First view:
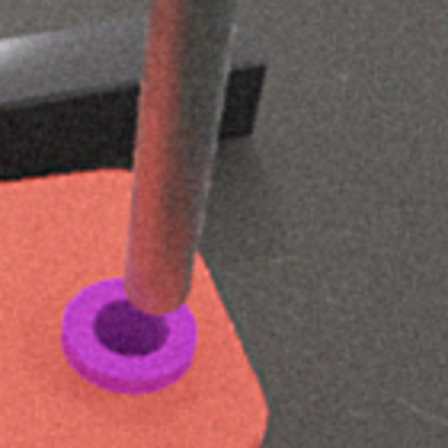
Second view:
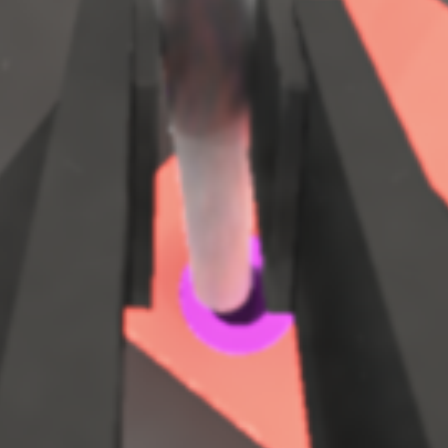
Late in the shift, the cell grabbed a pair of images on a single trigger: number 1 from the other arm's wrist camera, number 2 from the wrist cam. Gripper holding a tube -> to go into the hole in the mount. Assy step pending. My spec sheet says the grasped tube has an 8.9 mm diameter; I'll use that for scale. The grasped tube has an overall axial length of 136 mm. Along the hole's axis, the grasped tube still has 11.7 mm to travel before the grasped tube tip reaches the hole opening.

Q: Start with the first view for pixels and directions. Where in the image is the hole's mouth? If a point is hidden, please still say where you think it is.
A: (130, 327)
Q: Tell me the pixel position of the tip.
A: (157, 285)
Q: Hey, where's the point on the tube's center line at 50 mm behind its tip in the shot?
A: (191, 19)
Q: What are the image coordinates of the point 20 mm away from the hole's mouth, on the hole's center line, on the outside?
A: (147, 223)
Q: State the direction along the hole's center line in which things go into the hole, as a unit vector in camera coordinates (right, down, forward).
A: [-0.08, 0.64, 0.76]
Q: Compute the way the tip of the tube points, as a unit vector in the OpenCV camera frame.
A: [-0.03, 0.49, 0.87]
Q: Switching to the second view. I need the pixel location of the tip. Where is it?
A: (221, 282)
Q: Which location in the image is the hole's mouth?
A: (238, 293)
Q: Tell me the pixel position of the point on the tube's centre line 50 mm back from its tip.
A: (215, 180)
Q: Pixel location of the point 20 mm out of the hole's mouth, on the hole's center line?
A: (248, 285)
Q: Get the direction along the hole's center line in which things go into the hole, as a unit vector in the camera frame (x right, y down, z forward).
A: [0.04, 0.26, 0.96]
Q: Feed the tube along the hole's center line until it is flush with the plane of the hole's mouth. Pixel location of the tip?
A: (216, 286)
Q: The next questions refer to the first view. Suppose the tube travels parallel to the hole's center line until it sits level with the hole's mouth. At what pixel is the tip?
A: (146, 344)
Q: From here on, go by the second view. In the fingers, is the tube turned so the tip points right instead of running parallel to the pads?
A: Yes
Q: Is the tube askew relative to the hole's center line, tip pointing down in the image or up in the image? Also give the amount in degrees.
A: Down, 10°
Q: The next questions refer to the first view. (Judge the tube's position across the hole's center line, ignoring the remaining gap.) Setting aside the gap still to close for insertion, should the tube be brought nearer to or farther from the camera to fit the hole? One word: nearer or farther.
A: farther
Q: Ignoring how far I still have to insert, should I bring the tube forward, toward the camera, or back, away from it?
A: I should bring it back.
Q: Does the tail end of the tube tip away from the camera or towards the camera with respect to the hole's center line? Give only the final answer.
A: Towards
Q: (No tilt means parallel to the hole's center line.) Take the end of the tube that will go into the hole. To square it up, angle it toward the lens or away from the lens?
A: Toward the lens
